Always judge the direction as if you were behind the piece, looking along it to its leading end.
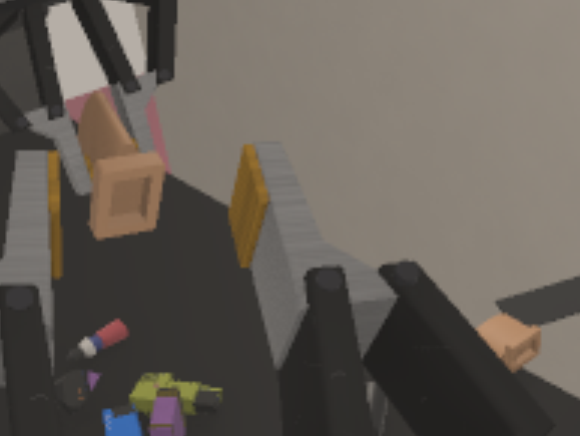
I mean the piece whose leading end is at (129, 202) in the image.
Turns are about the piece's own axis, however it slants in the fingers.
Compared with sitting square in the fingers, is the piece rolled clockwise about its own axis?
No
